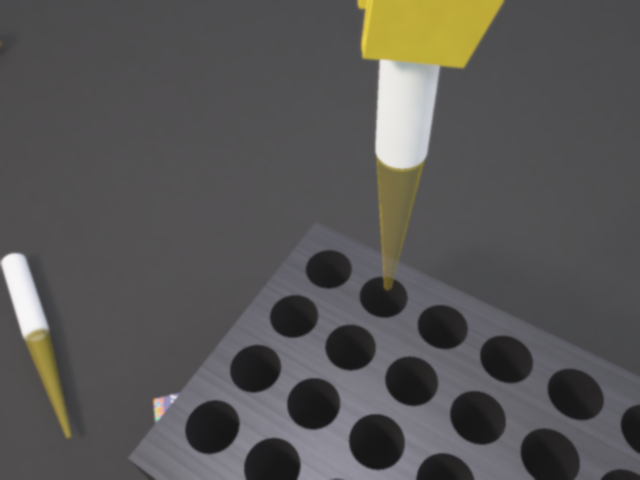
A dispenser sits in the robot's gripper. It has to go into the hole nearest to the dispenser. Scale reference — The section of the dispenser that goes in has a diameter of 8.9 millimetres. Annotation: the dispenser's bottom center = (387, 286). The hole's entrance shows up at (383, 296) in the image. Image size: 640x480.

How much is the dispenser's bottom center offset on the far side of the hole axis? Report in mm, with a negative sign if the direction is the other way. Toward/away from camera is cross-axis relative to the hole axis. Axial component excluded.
-2.8
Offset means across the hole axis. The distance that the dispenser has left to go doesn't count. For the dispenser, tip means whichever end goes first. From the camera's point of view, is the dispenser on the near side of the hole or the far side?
The near side.
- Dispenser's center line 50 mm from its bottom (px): (402, 139)
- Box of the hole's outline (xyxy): [359, 276, 407, 317]
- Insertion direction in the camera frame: [0.04, 0.59, 0.81]
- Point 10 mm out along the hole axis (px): (385, 276)
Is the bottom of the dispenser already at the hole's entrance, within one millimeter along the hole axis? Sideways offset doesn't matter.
No
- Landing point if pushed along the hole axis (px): (385, 306)
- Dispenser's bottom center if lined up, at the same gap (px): (385, 277)
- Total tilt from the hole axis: 0°
